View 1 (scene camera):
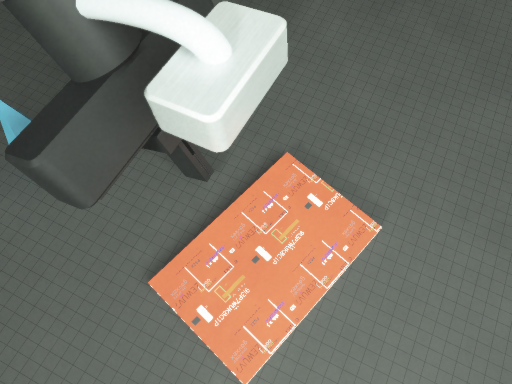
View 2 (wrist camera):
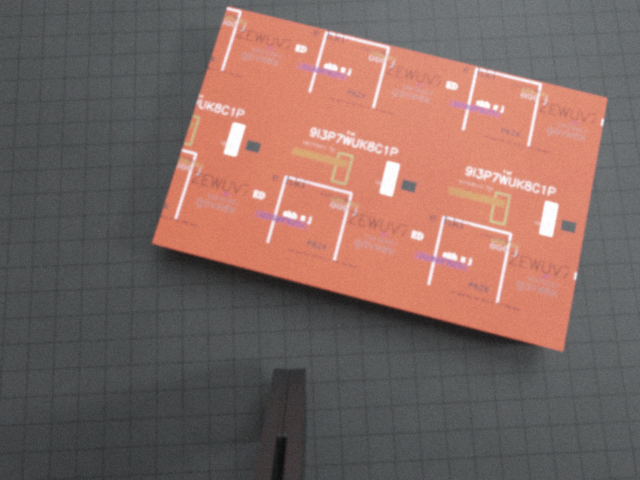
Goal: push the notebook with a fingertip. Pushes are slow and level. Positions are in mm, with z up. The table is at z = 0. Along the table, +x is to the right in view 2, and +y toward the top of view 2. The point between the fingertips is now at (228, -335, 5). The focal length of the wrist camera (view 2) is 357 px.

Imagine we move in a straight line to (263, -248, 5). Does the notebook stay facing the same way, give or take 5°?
Yes.

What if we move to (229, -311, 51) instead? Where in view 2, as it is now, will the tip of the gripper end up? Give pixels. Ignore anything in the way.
(284, 348)

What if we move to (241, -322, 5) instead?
(330, 356)
